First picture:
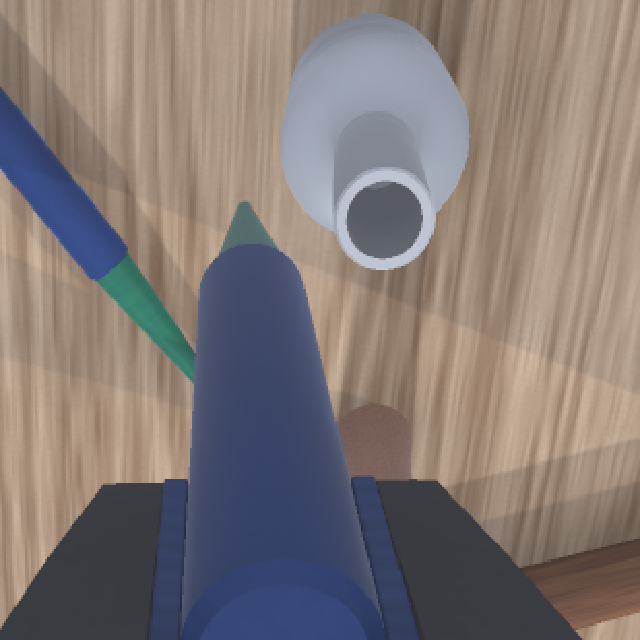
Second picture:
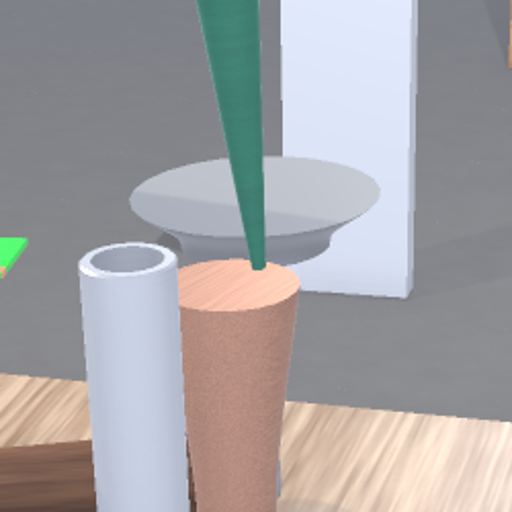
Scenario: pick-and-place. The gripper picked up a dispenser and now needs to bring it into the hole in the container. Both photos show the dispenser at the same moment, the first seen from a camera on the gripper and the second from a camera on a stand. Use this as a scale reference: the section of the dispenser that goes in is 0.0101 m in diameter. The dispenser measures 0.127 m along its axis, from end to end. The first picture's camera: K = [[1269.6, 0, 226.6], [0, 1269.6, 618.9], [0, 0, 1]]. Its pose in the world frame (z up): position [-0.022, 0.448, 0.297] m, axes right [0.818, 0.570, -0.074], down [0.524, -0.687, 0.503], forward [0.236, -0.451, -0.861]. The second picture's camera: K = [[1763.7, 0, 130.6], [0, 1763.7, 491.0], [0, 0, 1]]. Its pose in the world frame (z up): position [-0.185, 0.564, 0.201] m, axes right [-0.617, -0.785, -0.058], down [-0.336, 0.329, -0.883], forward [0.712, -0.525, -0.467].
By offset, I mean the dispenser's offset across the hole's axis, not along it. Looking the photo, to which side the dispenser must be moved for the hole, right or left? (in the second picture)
Left
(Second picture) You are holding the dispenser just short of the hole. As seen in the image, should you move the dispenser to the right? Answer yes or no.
No
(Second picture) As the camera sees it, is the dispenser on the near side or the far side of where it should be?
the near side
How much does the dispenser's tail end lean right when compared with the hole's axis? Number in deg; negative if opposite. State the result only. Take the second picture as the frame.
-5
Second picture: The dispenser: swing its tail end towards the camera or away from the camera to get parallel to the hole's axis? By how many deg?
0°
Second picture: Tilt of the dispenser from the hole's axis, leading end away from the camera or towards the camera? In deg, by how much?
0°
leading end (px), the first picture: (244, 208)
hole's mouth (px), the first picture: (384, 220)
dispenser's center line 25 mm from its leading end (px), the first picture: (247, 247)
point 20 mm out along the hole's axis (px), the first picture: (389, 256)
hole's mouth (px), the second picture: (127, 259)
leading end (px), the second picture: (258, 267)
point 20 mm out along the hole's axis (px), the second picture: (119, 124)
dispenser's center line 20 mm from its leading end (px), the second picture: (243, 131)
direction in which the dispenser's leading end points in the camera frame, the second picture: [0.14, 0.87, 0.47]
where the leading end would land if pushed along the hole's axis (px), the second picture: (258, 269)
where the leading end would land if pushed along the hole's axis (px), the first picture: (244, 208)
